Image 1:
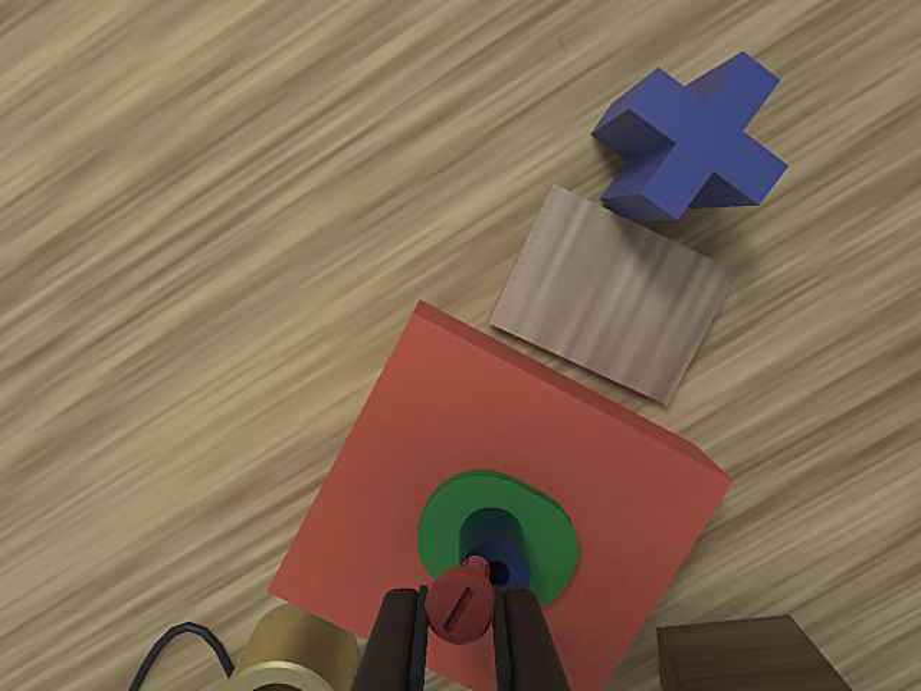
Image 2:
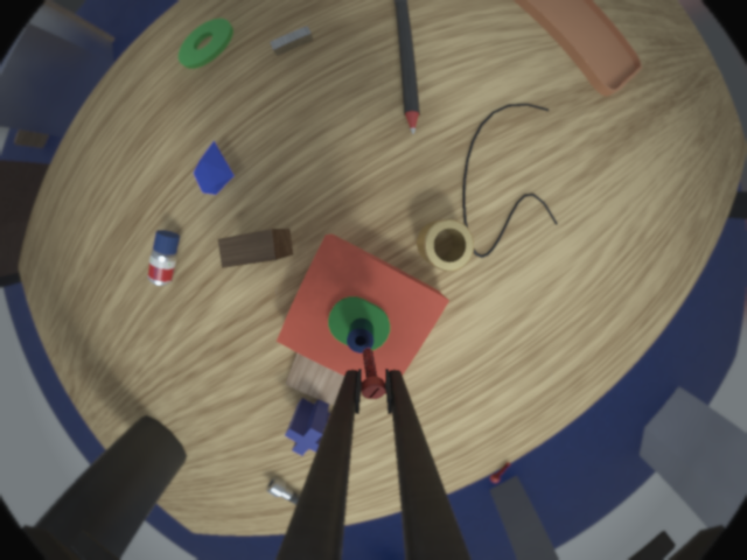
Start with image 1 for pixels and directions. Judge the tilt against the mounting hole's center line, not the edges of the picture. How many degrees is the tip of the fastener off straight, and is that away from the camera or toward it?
16°, away from the camera
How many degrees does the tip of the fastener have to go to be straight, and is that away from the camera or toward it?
16°, toward the camera
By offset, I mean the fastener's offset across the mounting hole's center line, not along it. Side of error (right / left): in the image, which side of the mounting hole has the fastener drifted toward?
Left
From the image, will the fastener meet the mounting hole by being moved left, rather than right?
No
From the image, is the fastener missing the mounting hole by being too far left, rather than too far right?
Yes
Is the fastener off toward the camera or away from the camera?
toward the camera
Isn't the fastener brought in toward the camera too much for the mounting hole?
Yes
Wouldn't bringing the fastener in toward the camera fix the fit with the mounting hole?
No
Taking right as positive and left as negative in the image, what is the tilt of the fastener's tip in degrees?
6°
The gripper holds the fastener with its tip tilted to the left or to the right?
The tip is tilted to the right.
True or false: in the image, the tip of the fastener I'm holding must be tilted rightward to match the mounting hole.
False
